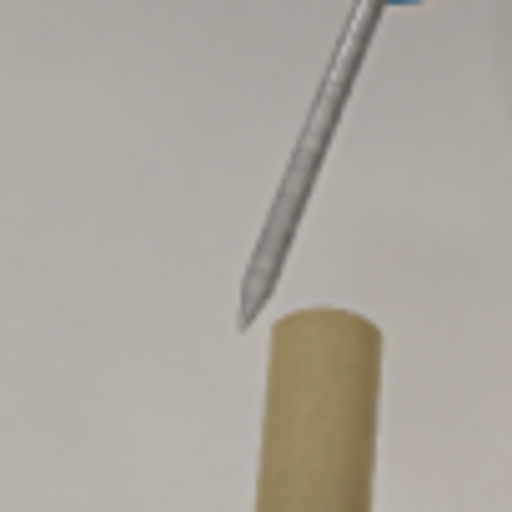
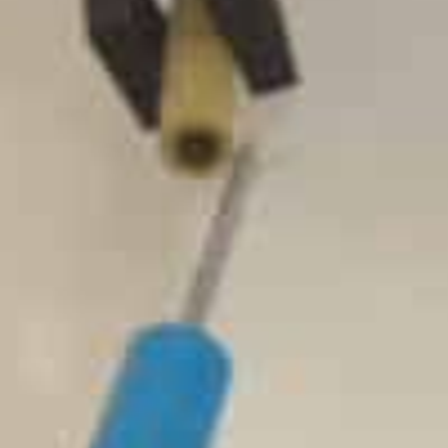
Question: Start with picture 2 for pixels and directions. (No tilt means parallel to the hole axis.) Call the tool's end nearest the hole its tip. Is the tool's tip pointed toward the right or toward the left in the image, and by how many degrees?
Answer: Toward the right, 11°

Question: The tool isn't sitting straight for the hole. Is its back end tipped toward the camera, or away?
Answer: Away

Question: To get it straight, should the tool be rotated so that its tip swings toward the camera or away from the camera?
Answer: Away from the camera

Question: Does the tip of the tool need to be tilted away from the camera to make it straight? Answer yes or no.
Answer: yes

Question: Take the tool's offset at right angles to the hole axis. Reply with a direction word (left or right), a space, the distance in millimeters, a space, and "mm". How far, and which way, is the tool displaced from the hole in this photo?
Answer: right 6.5 mm

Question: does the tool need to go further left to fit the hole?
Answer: yes

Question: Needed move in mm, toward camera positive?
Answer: -1.4 mm

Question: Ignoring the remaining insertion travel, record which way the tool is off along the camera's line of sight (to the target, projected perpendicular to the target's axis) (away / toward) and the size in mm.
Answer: Toward, 1.4 mm
